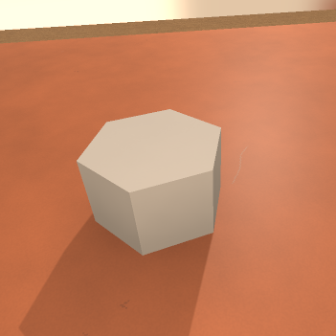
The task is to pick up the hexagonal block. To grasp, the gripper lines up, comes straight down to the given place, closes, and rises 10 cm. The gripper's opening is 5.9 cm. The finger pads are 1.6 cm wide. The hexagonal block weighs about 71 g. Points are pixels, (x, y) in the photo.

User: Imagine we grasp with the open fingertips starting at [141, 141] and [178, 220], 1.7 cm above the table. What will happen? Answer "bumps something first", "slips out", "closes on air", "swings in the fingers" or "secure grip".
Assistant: secure grip
